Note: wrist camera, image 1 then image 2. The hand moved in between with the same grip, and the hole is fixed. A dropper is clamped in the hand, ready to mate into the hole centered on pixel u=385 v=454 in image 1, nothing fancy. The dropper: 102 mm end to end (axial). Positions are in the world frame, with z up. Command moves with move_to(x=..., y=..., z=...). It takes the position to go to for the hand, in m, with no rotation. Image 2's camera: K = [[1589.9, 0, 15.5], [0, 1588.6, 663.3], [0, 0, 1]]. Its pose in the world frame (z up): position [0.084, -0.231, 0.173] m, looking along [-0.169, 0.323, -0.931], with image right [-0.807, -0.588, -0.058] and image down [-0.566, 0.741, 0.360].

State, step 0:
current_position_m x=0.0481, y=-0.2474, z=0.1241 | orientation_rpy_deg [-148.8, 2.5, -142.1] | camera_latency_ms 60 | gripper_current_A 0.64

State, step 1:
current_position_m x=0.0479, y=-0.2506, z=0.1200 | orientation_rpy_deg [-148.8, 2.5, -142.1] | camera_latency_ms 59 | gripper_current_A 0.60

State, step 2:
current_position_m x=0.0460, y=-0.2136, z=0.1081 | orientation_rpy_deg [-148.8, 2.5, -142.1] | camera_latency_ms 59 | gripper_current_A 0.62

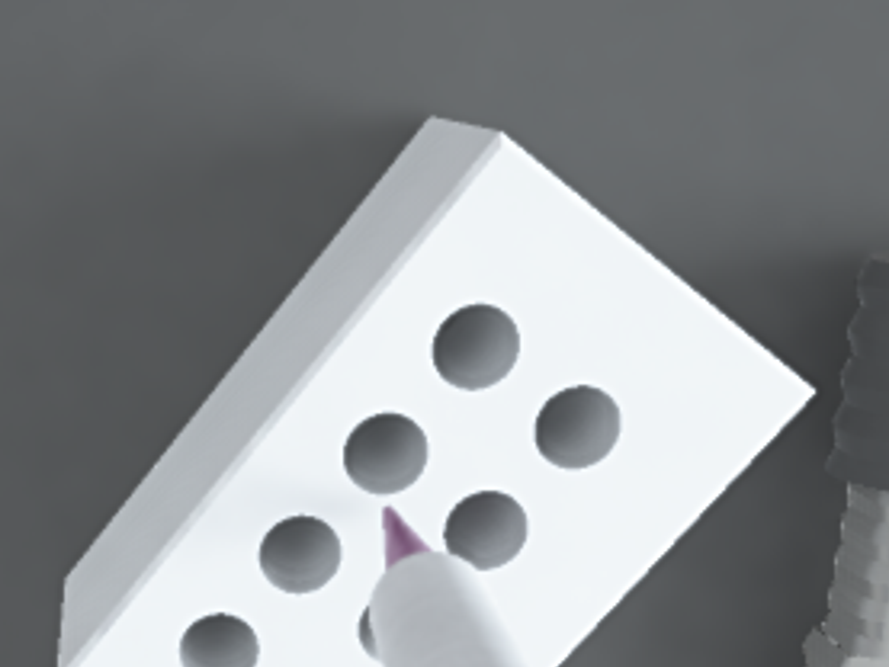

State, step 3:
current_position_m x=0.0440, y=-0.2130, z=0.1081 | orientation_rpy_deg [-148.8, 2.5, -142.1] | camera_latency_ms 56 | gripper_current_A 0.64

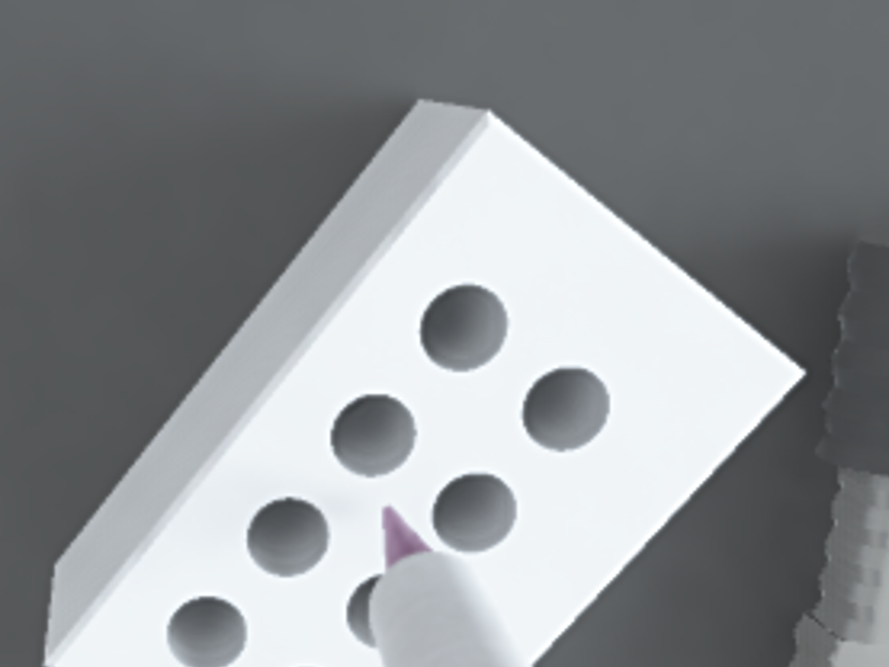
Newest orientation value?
[-148.8, 2.5, -142.1]
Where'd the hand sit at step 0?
x=0.0481, y=-0.2474, z=0.1241
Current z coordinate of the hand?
0.1081
